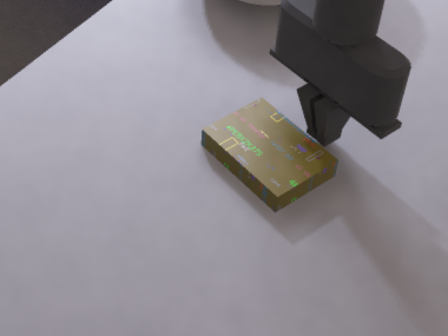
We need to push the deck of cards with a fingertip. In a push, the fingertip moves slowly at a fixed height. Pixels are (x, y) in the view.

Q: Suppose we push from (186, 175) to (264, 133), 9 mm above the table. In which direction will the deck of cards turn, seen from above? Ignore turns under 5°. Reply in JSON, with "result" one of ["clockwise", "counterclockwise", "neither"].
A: {"result": "clockwise"}
